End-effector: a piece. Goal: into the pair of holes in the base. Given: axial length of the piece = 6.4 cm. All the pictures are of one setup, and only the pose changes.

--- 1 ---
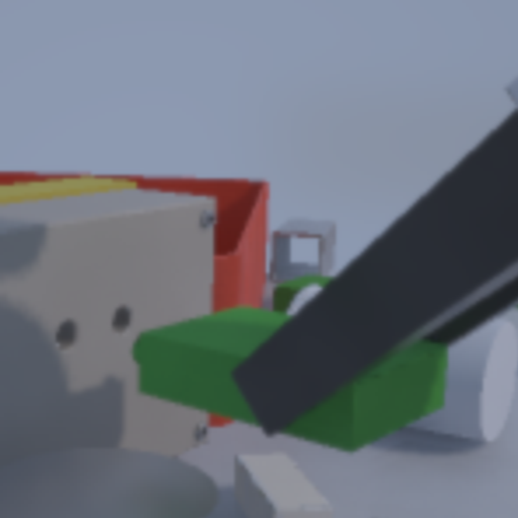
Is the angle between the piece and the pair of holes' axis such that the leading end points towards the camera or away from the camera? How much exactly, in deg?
Away, 3°
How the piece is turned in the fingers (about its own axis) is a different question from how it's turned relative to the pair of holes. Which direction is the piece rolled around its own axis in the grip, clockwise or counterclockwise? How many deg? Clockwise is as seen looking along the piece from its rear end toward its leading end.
0°
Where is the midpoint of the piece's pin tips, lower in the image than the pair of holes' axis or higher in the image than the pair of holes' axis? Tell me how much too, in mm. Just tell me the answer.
Higher, 1 mm
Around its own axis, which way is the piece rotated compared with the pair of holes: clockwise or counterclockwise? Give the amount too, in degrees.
0°
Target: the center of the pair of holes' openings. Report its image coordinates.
(96, 327)
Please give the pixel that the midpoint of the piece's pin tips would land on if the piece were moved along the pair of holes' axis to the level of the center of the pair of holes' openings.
(101, 326)
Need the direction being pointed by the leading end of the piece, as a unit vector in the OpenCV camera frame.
[-0.76, -0.15, 0.64]

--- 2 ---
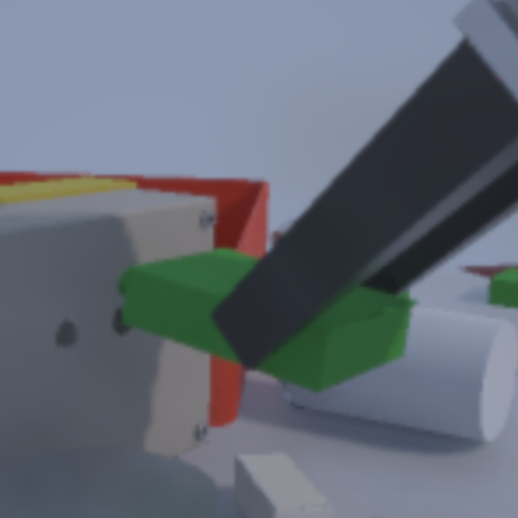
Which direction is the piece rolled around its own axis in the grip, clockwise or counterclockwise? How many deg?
0°
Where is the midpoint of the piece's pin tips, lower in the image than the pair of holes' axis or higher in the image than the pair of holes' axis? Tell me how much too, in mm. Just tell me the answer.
Higher, 16 mm
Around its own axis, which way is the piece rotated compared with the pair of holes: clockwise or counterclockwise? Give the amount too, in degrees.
0°
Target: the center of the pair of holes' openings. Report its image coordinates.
(96, 327)
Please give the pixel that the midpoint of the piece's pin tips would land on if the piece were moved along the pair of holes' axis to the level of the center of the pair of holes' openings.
(132, 273)
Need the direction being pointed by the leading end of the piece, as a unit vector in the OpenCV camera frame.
[-0.77, -0.25, 0.59]

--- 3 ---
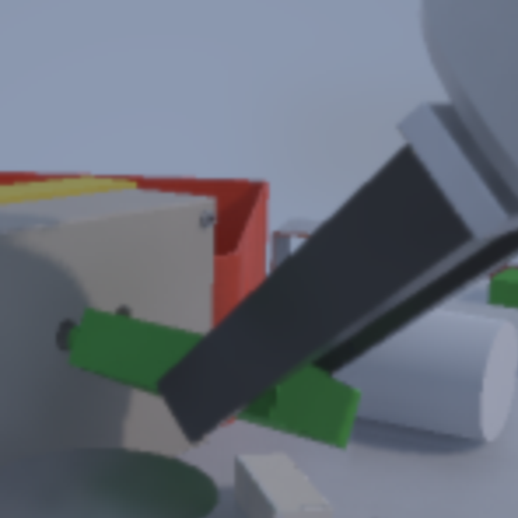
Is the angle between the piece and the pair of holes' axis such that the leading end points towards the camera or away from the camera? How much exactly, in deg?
0°
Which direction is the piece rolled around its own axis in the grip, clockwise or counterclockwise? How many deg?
Clockwise, 25°
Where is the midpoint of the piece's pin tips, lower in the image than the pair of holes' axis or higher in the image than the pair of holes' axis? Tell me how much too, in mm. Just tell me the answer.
Lower, 5 mm
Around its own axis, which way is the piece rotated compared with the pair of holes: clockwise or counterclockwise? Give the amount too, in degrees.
Clockwise, 25°
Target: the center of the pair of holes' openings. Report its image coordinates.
(96, 327)
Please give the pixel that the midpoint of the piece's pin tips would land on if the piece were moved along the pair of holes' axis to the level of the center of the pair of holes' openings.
(95, 347)
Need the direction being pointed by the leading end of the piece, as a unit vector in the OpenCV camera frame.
[-0.79, -0.17, 0.59]

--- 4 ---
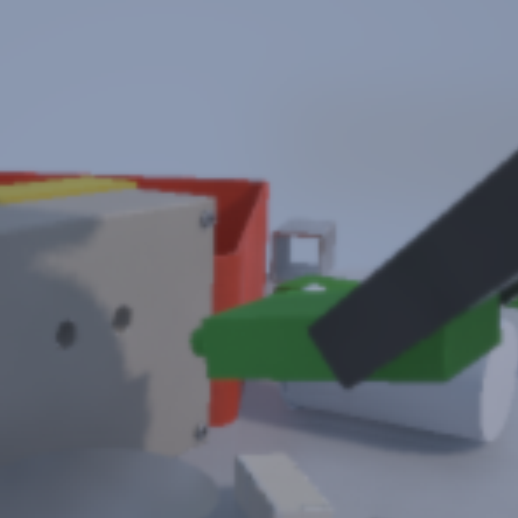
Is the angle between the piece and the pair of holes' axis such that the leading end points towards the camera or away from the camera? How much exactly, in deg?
Towards, 1°
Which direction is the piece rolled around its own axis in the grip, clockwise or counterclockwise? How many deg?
0°
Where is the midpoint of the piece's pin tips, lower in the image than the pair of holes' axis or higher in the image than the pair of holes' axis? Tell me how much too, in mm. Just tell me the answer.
Higher, 5 mm
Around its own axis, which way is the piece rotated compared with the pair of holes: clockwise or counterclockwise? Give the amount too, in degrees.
0°
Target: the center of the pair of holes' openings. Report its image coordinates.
(96, 327)
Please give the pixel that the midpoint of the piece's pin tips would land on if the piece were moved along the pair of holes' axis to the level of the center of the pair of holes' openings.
(127, 314)
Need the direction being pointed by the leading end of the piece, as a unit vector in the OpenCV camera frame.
[-0.83, 0.03, 0.56]

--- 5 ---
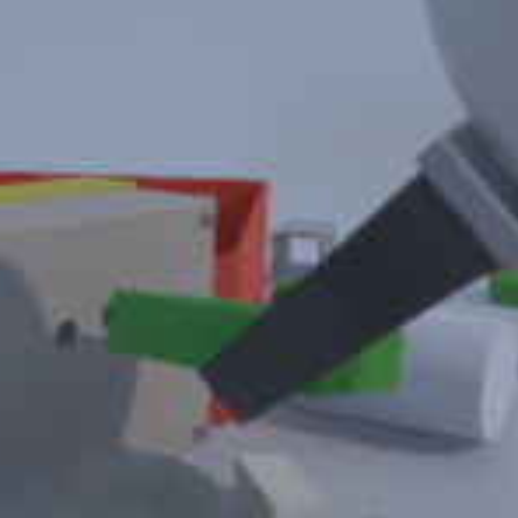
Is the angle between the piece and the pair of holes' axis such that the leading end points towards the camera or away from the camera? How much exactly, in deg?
0°
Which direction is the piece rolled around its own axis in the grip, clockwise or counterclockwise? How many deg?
Clockwise, 27°
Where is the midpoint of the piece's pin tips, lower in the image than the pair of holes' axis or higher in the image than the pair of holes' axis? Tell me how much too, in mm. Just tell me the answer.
Higher, 5 mm
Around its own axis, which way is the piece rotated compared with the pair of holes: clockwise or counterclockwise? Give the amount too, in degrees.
Clockwise, 12°
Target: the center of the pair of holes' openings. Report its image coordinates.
(96, 327)
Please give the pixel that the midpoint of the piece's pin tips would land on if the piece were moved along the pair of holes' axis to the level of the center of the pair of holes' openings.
(106, 310)
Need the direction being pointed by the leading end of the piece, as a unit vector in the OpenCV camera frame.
[-0.79, -0.15, 0.59]

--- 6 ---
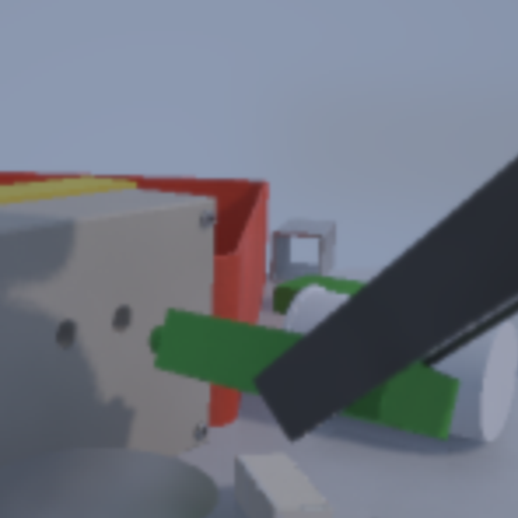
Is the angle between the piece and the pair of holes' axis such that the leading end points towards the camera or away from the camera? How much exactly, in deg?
0°
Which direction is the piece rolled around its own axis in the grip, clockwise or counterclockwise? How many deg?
Clockwise, 21°
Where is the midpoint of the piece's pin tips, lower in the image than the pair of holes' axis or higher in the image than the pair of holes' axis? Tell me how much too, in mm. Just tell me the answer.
0 mm
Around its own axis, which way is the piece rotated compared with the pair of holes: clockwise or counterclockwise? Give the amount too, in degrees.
Clockwise, 21°
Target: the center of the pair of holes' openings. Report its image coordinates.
(96, 327)
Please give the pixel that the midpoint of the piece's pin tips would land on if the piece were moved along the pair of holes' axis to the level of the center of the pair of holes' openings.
(109, 330)
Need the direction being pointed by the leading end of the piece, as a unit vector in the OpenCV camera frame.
[-0.79, -0.15, 0.59]
